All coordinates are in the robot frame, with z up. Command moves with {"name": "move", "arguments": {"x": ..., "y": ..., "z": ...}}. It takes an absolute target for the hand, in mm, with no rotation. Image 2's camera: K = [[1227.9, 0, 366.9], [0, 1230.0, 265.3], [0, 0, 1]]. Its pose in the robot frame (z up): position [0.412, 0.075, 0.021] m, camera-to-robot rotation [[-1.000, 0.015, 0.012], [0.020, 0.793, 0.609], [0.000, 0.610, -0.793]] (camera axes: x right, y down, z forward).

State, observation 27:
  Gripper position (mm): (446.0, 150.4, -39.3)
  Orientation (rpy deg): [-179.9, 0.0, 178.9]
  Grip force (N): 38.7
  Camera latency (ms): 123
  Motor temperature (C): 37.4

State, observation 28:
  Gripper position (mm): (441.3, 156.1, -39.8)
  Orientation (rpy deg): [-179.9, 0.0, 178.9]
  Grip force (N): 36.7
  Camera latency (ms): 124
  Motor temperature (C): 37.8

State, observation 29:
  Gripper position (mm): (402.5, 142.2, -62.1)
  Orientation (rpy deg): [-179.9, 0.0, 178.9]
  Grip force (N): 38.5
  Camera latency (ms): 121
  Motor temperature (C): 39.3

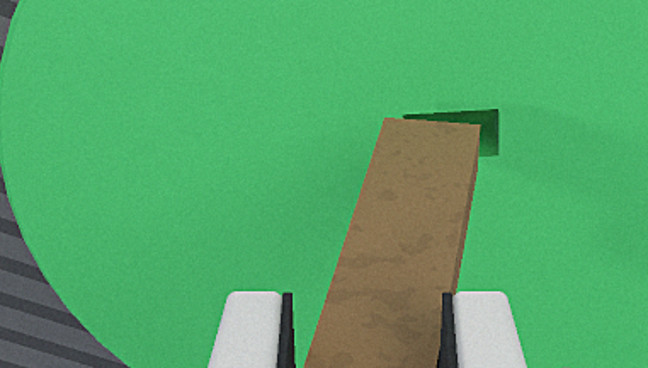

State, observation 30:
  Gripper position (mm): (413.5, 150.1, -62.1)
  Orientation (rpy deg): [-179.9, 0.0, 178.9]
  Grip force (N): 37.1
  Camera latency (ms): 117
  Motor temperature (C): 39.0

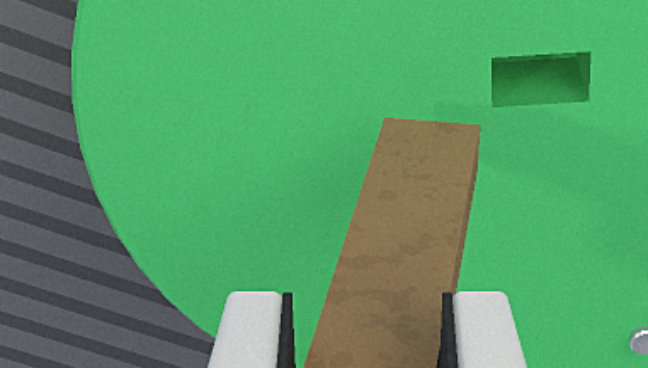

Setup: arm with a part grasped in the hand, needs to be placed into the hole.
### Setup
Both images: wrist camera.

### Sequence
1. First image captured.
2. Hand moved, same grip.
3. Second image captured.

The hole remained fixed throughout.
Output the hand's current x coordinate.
413.5
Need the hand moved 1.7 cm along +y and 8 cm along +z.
{"name": "move", "arguments": {"x": 413.5, "y": 167.1, "z": 17.9}}
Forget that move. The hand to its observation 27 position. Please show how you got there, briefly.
Now at (413.5, 150.1, -62.1)
Move by (32.5, 0.3, 22.8)
x: 413.5 + 32.5 = 446.0
y: 150.1 + 0.3 = 150.4
z: -62.1 + 22.8 = -39.3
Answer: {"name": "move", "arguments": {"x": 446.0, "y": 150.4, "z": -39.3}}
